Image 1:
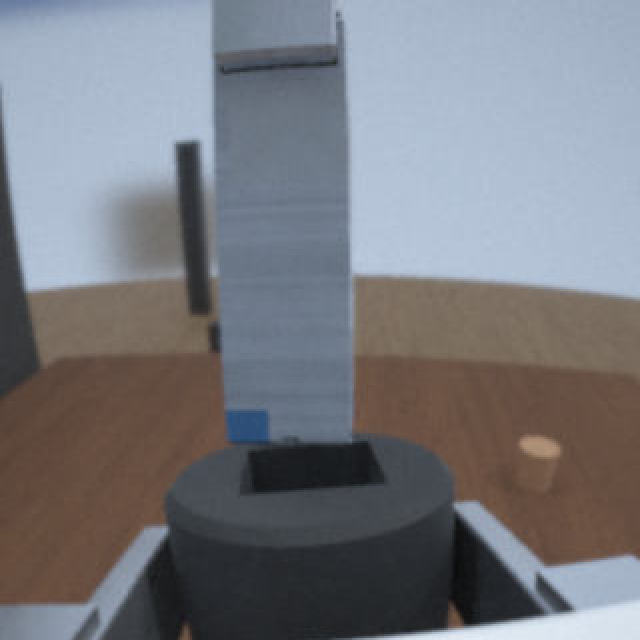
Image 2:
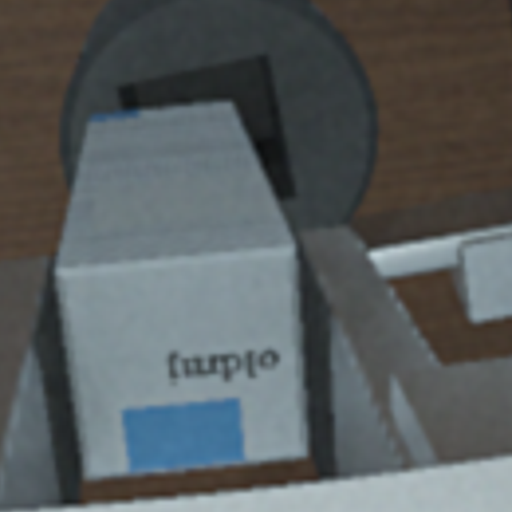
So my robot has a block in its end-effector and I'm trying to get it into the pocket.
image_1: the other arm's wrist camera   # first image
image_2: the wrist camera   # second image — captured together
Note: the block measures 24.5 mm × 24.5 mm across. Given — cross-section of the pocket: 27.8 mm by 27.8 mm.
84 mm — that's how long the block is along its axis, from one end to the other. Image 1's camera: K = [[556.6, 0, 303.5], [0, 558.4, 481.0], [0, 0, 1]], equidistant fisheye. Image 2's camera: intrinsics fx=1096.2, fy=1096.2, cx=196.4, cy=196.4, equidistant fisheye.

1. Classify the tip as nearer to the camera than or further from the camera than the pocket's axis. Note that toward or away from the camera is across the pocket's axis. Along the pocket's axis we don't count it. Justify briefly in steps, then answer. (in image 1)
Image 1: tip at [295, 428], pocket at [310, 465]
Image 2: tip at [167, 175], pocket at [208, 142]
Let g be the gap along the axis, d the offset away from image 1's camera, and s the offset to the right in image 1
s ≈ -2.5 mm
In image 1 it looks 8.2 mm out along the axis: 0.95 g + 0.32 d = 8.2
In image 2 it looks -8.1 mm across the axis (right is positive): -1.0 d - 0.07 s = -8.1
Solving: g = 5.8 mm, d = 8.3 mm
=> further
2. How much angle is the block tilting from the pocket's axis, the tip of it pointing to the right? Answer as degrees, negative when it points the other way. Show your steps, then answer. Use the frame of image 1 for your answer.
Tip at [295, 428]
50 mm back along its center line: [289, 194]
If it were straight, that would be at [276, 195]
The difference has a component of 13.4 px to the right
At about 4.92 px/mm, that's 13.4 / 4.92 = 2.7 mm
Its back end leans asin(2.7 / 50) = 3° that way, so its tip points to the left
=> -3
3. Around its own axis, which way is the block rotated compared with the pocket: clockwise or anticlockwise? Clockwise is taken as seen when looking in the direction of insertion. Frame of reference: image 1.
clockwise
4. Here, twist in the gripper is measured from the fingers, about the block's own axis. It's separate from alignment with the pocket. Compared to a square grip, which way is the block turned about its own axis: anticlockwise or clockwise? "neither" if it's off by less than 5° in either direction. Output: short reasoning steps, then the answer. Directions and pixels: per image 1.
Across its tip, its midline runs from [244, 428] to [347, 428]
Square in the fingers, that would run from [244, 428] to [347, 428]
So it's rolled about 0°
=> neither
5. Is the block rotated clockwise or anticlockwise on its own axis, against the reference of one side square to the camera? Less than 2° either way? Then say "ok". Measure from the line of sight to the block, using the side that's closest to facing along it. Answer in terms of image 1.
clockwise
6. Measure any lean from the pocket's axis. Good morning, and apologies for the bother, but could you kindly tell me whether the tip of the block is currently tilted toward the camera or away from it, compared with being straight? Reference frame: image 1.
Away
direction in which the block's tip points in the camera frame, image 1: [0.02, 0.93, 0.37]
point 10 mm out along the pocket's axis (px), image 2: [210, 158]
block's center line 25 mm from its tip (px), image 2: [171, 214]
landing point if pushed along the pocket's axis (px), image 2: [167, 165]
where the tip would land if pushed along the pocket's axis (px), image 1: [297, 454]
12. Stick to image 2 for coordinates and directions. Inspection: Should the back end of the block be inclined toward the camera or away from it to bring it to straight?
The back end should be inclined 3° away from the camera.
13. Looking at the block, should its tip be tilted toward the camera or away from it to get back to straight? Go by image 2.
toward
